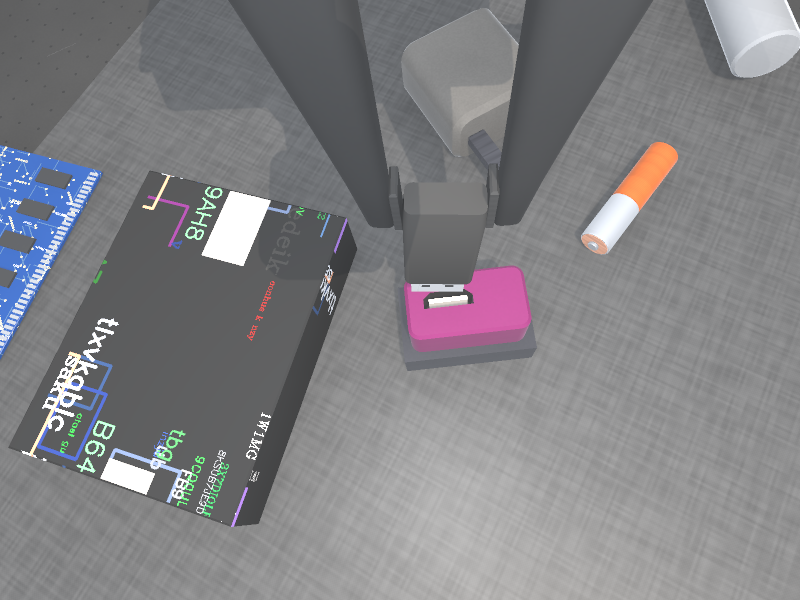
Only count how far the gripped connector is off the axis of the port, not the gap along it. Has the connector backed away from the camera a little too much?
Yes
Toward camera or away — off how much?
1.2 mm away from the camera.
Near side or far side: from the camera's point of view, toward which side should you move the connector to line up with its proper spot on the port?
Near side
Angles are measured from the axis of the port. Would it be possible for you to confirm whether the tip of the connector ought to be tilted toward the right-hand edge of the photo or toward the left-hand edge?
It ought to be tilted toward the right-hand edge.
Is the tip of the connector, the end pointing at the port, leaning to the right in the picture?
No
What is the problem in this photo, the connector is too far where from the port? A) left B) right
A
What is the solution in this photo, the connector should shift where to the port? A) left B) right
B
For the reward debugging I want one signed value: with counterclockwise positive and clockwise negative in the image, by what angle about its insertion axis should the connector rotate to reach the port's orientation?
6°
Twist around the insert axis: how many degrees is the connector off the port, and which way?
6°, clockwise
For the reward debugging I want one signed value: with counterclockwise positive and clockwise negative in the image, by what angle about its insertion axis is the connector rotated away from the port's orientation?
-6°
